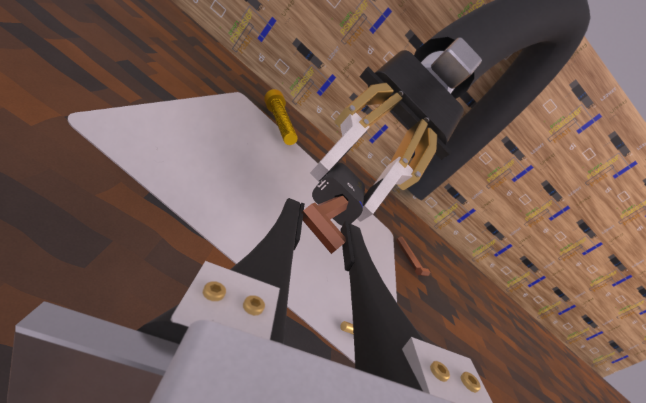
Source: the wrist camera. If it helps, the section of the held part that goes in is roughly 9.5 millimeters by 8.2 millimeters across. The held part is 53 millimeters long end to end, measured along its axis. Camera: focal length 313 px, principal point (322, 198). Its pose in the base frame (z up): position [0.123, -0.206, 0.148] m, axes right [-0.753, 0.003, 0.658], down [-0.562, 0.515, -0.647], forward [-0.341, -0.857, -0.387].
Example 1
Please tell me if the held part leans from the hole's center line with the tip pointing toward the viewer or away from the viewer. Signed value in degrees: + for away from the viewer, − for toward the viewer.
5
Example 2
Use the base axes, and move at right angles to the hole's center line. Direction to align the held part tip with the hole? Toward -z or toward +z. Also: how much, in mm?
-z, 1.9 mm
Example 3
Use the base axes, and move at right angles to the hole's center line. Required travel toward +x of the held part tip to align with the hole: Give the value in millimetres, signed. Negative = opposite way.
-0.2
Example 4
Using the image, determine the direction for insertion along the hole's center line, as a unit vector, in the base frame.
[-0.30, -0.95, -0.10]
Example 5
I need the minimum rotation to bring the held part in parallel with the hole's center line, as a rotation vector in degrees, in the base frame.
[0, -1, 12]
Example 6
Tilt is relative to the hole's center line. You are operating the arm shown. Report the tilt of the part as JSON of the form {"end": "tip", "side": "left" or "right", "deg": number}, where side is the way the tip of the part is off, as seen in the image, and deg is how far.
{"end": "tip", "side": "right", "deg": 11}
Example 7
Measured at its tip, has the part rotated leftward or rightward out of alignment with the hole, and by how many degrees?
Rightward, 11°
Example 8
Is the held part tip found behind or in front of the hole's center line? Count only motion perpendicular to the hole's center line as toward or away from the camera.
in front
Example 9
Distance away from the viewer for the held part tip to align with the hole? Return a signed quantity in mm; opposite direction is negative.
1.9
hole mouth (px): (340, 201)
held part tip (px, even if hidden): (340, 203)
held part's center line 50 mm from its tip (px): (312, 217)
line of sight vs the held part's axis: 16°
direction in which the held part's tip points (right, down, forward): [0.30, -0.11, 0.95]
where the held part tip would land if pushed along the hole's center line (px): (342, 198)
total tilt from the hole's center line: 12°
